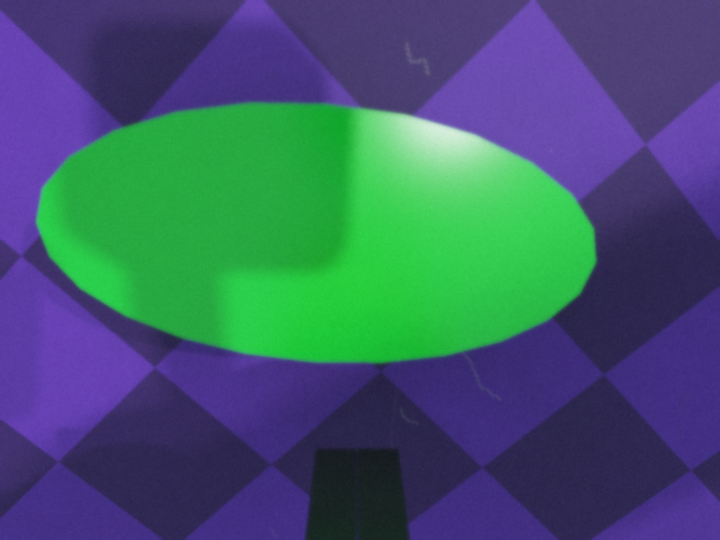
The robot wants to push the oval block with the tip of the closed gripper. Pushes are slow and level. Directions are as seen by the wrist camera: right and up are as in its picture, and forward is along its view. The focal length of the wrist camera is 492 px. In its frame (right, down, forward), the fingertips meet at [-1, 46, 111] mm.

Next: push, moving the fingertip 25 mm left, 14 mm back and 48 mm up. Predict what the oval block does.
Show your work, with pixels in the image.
The push goes from [357, 474] to [227, 260].
In the image, it goes mostly up.
The center of mass is at [325, 225]. Projected to the push's height, it's at [323, 233].
The push's line passes left of the center of mass.
Pushing up, left of the center of mass, turns it clockwise.
Answer: It slides, and turns clockwise by about 25° (seen from above).

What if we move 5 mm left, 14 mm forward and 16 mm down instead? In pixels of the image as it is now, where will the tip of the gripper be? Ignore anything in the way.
[336, 515]
